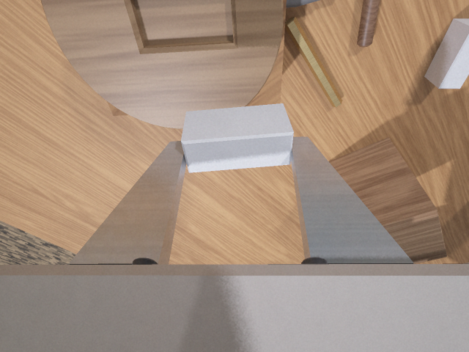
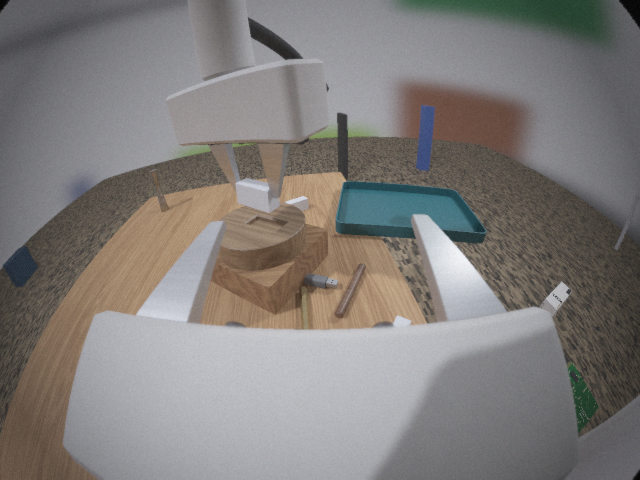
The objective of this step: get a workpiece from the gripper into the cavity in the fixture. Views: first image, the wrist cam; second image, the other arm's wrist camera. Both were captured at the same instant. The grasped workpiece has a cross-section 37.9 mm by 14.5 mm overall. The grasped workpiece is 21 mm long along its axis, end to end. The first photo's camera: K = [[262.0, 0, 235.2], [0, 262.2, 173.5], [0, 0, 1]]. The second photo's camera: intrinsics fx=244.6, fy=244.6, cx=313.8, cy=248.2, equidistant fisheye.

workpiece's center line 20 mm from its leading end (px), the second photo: (256, 185)
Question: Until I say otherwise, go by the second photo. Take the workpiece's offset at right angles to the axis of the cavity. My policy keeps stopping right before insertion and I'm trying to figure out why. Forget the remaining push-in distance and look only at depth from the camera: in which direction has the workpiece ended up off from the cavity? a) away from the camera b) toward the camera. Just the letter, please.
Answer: b
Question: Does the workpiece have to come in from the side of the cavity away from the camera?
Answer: No
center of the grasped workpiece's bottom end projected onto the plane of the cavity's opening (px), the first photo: (238, 82)
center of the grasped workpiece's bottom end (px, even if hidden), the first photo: (235, 122)
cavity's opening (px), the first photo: (183, 23)
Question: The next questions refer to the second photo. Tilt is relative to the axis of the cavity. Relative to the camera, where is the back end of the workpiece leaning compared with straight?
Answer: Toward the camera
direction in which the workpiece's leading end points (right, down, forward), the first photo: [-0.05, -0.68, 0.73]
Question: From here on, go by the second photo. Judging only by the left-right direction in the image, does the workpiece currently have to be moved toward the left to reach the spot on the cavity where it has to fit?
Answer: No
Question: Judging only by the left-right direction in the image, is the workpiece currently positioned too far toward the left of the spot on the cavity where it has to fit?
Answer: Yes
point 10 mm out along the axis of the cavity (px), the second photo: (264, 214)
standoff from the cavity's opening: 37.7 mm
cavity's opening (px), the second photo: (265, 222)
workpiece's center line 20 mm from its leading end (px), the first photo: (238, 152)
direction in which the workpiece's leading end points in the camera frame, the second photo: [-0.02, 0.79, 0.61]
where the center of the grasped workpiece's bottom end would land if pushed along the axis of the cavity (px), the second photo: (264, 240)
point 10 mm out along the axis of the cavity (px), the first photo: (179, 29)
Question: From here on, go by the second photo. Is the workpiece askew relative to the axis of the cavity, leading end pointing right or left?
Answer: left
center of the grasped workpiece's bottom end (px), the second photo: (258, 205)
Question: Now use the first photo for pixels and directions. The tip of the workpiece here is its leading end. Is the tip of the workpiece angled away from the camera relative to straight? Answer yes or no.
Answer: yes
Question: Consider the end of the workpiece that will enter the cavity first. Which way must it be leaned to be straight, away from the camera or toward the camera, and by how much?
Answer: Toward the camera, 2°
